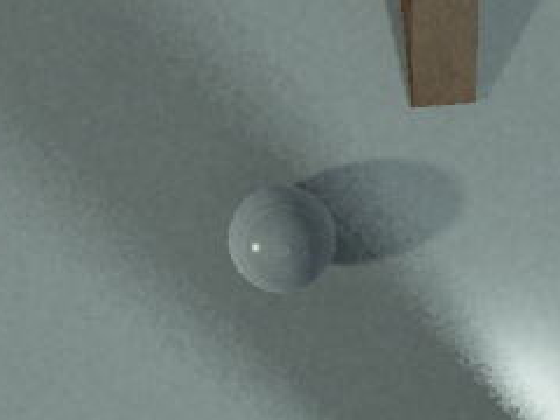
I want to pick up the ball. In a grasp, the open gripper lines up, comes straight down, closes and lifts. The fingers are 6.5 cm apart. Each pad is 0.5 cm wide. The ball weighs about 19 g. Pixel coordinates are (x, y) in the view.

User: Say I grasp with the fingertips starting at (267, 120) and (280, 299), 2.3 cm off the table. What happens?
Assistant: It's held firmly, and lifts cleanly.
